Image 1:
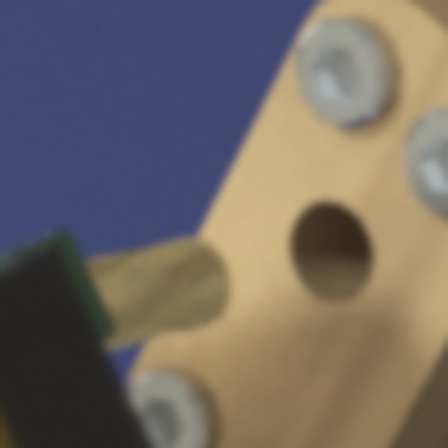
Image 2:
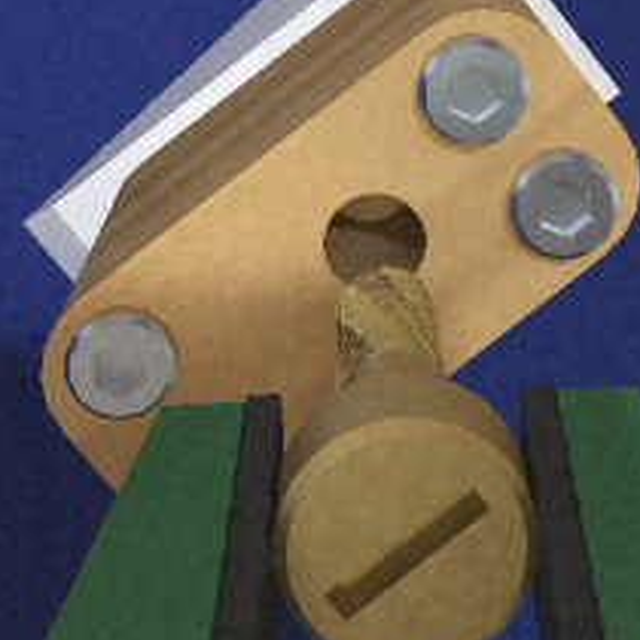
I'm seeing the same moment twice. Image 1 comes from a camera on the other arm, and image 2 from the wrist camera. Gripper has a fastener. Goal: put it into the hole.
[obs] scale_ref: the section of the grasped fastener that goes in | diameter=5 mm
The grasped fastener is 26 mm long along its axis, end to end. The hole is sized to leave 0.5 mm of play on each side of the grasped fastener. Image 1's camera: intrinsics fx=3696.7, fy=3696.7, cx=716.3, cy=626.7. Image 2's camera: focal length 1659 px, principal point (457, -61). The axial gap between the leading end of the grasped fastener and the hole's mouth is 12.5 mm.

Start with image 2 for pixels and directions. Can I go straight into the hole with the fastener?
Yes. It's lined up and straight, so guide it straight in.

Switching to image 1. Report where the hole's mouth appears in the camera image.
(331, 251)

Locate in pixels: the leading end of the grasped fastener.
(198, 281)

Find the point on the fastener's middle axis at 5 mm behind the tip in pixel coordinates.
(140, 295)

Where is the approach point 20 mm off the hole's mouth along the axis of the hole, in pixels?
(110, 308)

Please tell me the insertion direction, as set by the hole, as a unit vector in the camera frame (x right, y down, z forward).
[0.50, -0.24, 0.83]

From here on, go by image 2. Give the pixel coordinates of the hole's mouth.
(375, 243)

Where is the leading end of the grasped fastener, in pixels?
(385, 311)

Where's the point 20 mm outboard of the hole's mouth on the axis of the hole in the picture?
(387, 370)

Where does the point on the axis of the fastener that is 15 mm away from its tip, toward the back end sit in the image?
(395, 428)

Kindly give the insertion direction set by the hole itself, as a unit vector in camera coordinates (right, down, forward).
[-0.08, -0.11, 0.99]

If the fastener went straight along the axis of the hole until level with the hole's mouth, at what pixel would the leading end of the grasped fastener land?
(377, 239)

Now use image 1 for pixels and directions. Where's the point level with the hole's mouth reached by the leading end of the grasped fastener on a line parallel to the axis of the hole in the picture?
(332, 247)
